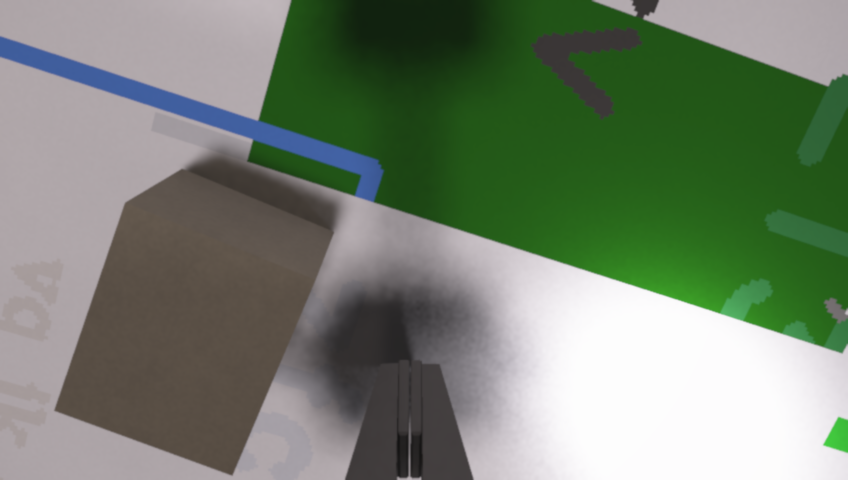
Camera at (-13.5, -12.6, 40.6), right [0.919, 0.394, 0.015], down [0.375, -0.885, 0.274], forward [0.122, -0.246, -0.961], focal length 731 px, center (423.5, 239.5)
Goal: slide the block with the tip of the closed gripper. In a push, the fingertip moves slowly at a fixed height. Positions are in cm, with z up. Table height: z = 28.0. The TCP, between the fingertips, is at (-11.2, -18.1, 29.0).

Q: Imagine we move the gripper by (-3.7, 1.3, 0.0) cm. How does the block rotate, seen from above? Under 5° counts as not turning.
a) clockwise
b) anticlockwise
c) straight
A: b

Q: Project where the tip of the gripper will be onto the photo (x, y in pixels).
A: (236, 237)
